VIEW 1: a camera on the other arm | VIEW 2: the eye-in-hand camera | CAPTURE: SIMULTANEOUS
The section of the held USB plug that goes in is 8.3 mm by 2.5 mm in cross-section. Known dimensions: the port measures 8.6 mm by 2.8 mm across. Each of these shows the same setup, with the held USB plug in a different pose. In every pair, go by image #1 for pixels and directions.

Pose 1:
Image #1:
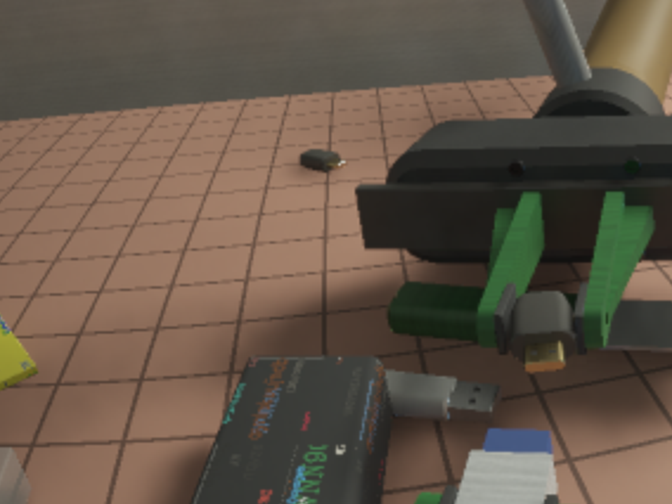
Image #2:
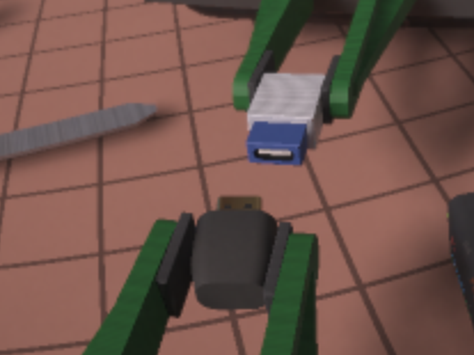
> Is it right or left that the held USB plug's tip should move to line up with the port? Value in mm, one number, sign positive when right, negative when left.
-1.3

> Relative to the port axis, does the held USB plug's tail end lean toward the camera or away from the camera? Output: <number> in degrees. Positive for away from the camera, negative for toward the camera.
+3

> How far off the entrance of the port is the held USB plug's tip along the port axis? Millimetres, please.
18.6 mm

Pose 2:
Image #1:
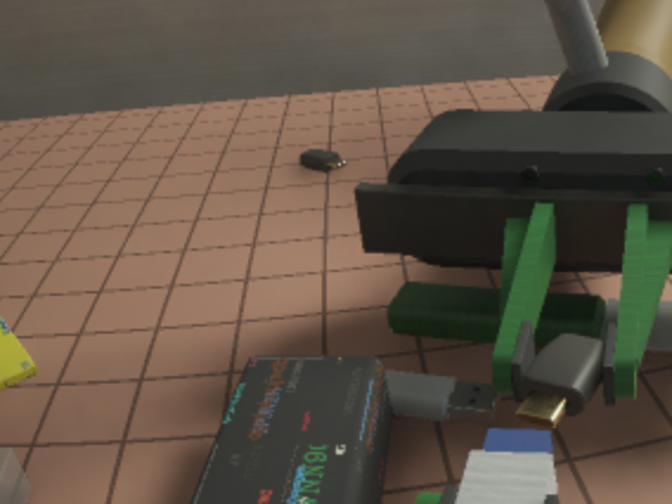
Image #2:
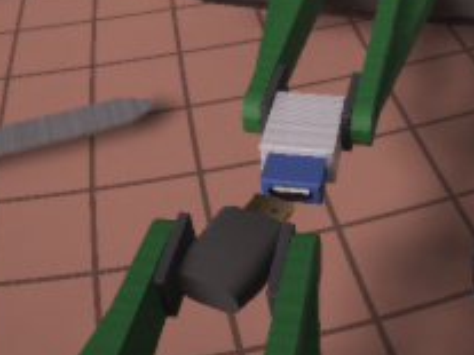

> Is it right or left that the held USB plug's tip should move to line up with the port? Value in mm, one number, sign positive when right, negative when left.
-1.7

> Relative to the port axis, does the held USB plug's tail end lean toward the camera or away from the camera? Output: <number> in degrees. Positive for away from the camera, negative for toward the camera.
-5

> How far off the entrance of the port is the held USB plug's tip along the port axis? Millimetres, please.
3.9 mm

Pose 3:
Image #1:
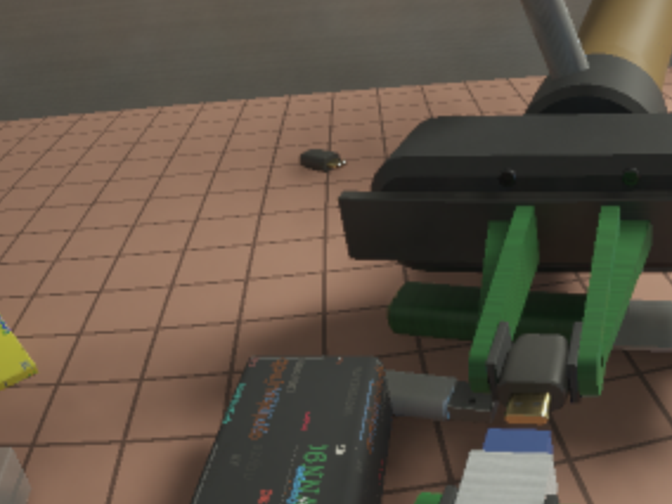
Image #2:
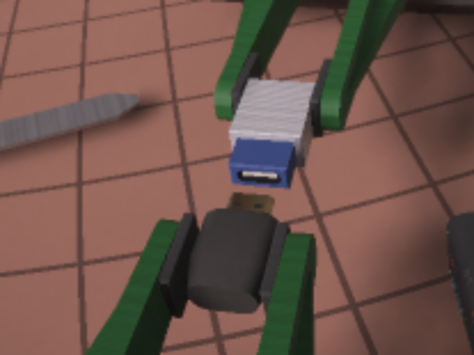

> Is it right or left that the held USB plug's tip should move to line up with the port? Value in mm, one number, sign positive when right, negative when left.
0.0

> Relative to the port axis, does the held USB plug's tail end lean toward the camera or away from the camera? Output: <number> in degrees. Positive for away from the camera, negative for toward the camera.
0

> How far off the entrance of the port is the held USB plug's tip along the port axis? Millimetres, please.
5.6 mm
